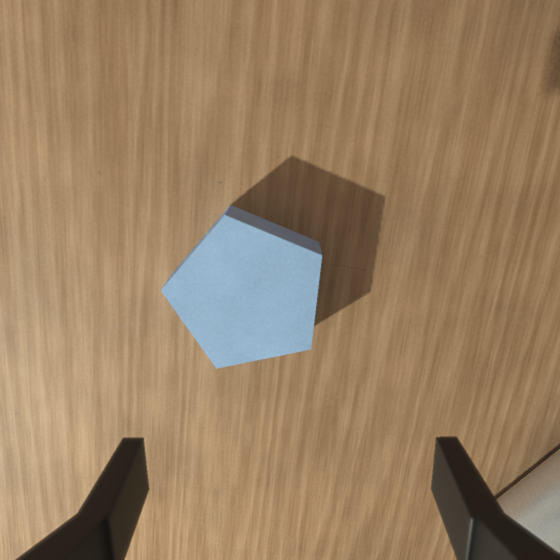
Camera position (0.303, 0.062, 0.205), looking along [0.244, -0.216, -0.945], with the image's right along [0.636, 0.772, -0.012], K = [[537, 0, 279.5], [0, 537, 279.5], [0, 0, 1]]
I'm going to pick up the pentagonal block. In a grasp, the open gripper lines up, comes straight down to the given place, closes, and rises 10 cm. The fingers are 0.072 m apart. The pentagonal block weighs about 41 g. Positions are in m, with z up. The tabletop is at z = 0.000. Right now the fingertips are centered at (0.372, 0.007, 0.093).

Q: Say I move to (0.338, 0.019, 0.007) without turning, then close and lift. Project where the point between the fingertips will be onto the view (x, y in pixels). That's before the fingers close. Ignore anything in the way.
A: (255, 246)

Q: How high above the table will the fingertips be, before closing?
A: 0.007 m

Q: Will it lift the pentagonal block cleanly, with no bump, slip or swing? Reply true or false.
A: true
